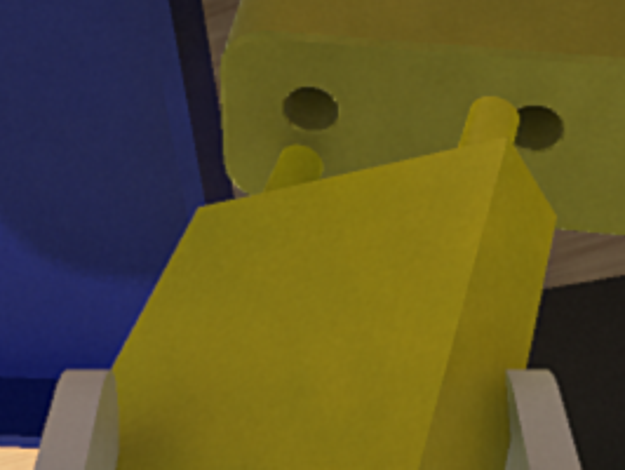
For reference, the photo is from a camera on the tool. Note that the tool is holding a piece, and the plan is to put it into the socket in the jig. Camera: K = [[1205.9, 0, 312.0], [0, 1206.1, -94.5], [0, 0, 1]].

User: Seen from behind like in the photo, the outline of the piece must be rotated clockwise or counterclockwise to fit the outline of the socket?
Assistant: clockwise
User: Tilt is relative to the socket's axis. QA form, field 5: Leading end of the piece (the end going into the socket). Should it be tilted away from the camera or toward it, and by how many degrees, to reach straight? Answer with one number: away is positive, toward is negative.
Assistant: 4°
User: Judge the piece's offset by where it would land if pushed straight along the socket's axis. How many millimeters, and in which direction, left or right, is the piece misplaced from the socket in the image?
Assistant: 2 mm, left
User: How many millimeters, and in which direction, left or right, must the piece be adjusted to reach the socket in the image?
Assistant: 2 mm, right
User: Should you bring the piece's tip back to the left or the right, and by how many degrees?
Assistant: The left, 10°
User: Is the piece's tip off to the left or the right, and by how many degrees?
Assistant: The right, 10°
